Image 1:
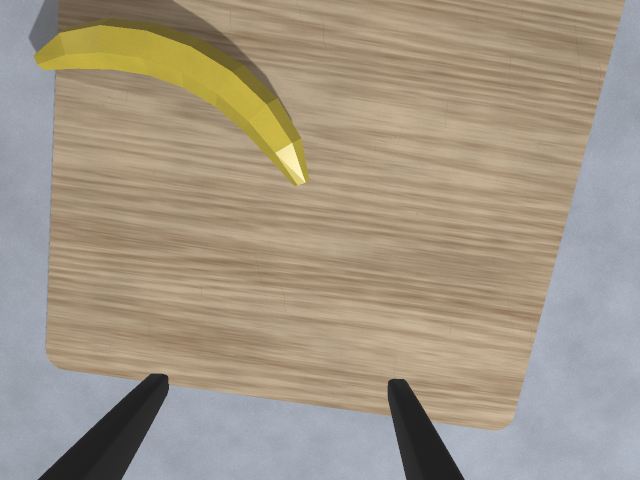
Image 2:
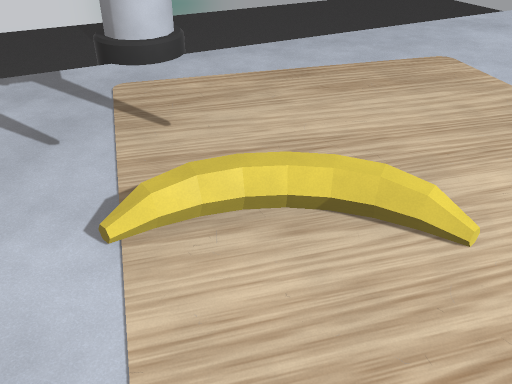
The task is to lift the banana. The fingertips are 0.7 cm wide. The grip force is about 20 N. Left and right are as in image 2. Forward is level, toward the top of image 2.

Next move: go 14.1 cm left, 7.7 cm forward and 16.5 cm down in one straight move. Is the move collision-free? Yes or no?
No
